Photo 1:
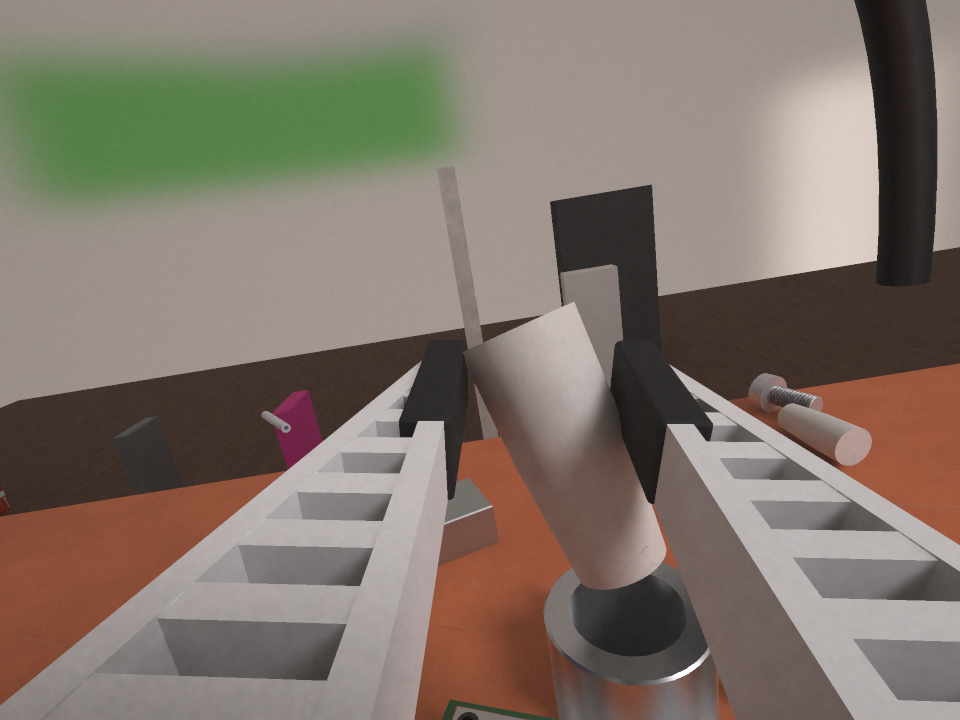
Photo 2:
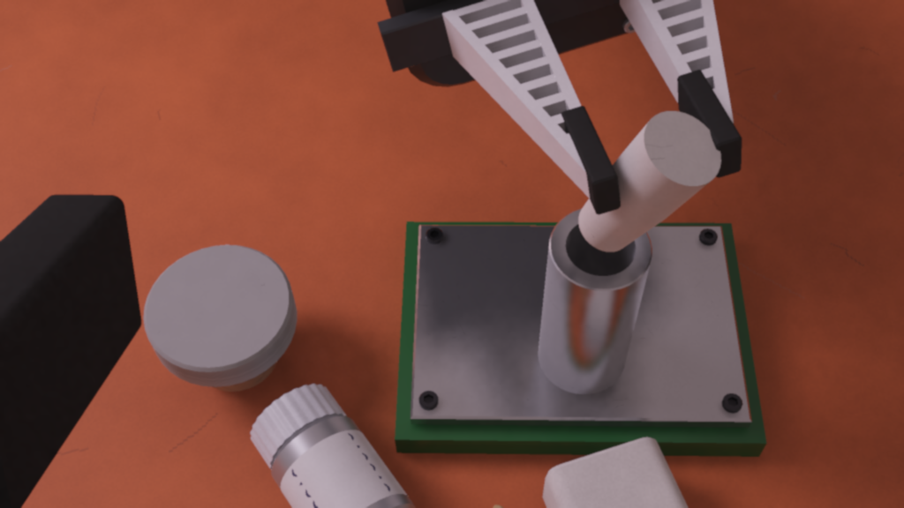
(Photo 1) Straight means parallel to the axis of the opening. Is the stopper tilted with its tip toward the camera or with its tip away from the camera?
It's tilted 10° with its tip toward the camera.
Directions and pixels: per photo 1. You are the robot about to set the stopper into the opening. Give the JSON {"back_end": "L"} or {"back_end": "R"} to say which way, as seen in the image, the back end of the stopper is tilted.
{"back_end": "L"}
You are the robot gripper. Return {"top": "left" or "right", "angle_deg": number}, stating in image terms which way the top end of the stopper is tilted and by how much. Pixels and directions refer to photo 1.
{"top": "left", "angle_deg": 18}
